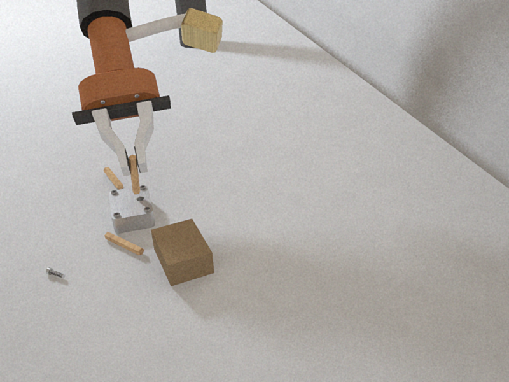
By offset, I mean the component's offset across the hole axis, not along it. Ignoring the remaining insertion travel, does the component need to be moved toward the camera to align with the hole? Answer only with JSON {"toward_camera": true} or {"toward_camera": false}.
{"toward_camera": true}

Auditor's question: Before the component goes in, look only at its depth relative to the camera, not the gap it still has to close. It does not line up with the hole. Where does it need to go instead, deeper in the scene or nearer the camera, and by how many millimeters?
Nearer the camera, 4.7 mm

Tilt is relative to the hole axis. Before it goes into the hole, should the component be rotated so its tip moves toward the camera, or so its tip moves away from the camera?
It should be rotated so its tip moves toward the camera.

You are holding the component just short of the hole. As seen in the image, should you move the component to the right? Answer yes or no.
Yes

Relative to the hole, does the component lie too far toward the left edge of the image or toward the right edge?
It lies too far toward the left edge.

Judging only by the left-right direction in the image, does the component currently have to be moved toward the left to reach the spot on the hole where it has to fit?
No

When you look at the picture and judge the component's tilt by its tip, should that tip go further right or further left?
The tip should go further right.

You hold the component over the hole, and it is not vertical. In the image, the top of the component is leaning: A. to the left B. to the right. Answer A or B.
B

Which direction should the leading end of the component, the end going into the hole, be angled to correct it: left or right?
right
